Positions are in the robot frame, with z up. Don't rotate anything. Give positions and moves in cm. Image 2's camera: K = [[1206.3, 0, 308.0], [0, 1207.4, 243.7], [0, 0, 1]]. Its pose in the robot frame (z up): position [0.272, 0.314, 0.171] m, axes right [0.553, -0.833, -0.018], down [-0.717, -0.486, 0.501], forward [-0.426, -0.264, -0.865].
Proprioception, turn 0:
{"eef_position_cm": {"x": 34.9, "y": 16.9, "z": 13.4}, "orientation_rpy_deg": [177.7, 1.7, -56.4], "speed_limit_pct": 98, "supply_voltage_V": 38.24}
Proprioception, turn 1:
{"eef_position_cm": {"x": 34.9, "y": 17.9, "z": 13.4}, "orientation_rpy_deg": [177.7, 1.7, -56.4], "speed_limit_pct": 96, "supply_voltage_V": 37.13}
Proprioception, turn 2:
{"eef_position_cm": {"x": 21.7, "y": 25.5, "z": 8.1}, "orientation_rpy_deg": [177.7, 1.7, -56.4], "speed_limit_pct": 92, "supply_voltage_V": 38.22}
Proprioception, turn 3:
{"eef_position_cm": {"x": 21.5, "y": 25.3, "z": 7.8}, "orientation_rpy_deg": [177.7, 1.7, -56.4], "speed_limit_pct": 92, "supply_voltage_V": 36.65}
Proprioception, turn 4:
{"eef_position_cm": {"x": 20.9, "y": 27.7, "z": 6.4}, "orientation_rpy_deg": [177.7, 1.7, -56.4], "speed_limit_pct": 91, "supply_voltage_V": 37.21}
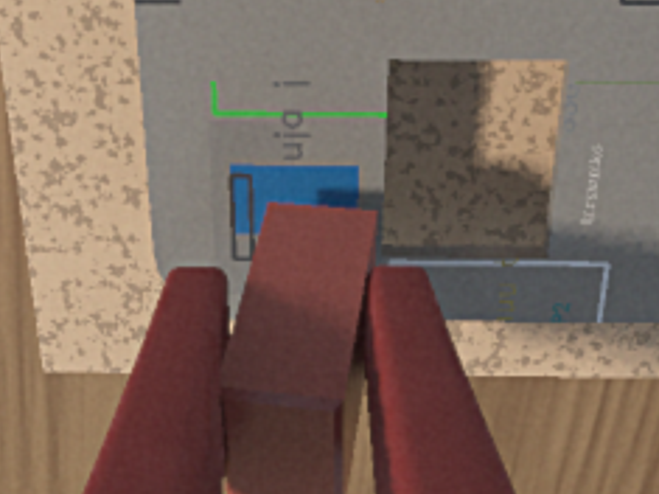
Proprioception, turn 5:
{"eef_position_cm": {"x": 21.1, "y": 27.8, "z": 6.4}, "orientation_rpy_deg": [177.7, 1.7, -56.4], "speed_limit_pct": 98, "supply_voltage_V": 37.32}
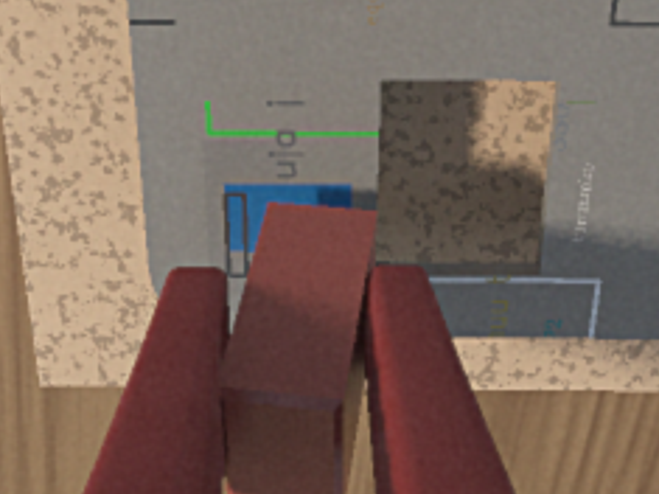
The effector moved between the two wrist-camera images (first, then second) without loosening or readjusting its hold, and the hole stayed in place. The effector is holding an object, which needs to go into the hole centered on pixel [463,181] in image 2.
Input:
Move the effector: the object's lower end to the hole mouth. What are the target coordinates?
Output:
{"x": 22.6, "y": 26.9, "z": 5.9}
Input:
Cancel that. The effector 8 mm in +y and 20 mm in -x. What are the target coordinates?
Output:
{"x": 19.1, "y": 28.6, "z": 6.4}
